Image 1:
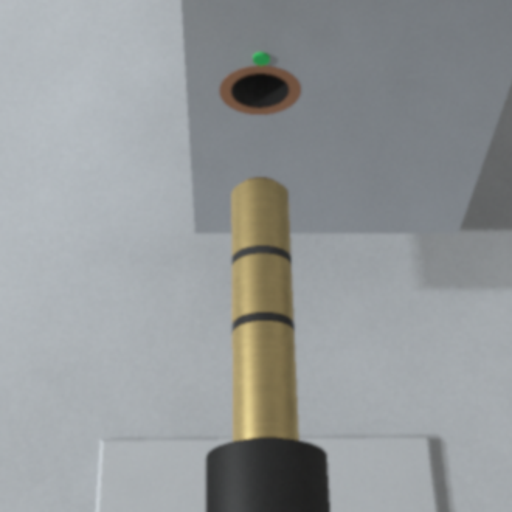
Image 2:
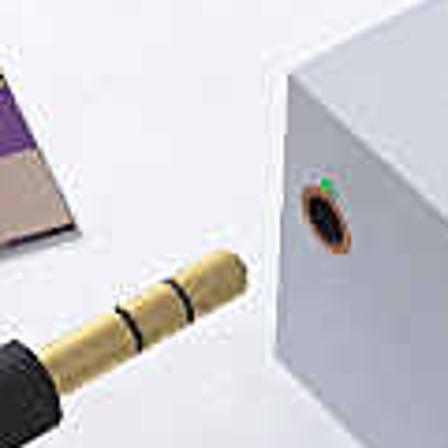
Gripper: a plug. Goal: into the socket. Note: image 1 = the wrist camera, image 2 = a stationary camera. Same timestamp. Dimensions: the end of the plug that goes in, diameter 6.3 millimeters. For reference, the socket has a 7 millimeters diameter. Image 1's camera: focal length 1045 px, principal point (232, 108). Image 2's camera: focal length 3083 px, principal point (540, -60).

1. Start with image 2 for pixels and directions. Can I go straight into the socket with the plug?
Yes. It's lined up and straight, so slide it straight in.
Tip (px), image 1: (259, 187)
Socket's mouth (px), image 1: (260, 90)
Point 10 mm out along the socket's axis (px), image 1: (261, 161)
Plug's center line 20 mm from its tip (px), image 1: (264, 357)
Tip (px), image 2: (237, 267)
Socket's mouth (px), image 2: (325, 220)
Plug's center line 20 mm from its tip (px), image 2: (104, 343)
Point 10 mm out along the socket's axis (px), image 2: (261, 256)
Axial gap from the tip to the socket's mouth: 13.5 mm
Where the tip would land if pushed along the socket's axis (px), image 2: (324, 219)
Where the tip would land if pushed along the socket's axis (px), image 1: (258, 90)

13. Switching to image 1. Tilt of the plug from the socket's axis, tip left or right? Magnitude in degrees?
0°

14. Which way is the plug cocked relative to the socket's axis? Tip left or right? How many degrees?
0°

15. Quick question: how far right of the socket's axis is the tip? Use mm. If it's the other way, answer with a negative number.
-0.2
